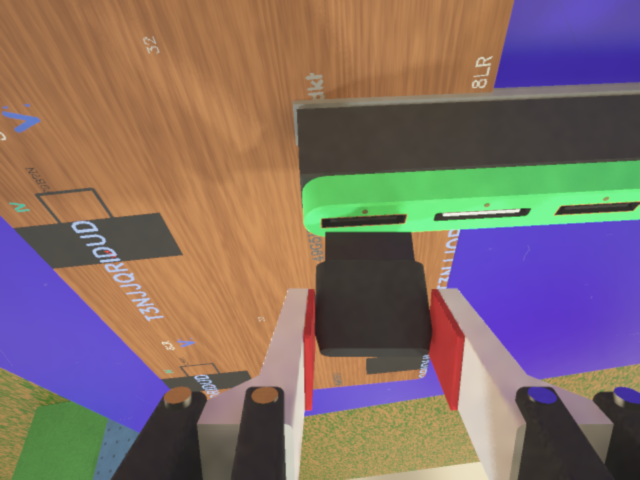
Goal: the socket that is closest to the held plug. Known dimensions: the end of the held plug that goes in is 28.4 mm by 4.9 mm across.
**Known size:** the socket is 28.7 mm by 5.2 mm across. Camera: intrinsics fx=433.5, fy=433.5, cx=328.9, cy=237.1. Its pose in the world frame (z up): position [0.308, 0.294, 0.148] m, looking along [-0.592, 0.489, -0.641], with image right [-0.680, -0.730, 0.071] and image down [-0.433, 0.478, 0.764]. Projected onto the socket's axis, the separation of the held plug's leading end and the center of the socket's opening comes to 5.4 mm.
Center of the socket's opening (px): x=363, y=221
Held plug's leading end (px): x=367, y=235
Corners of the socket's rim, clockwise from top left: x=321, y=218, x=406, y=214, x=404, y=223, x=321, y=227
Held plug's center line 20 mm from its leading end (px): x=370, y=288
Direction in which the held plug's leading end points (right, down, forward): [0.00, -0.82, 0.57]
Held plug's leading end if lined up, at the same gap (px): x=365, y=234
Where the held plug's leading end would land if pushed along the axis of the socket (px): x=365, y=222
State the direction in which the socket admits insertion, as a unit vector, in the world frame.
[0.07, -0.06, -1.00]
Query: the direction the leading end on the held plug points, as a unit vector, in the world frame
[0.02, -0.12, -0.99]
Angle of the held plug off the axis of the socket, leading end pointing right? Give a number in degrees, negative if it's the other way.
4.2
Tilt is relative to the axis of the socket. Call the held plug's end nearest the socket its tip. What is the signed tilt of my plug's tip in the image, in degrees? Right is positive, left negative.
4.2°
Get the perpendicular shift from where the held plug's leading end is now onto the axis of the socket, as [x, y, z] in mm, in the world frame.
[1.1, 0.0, 0.1]
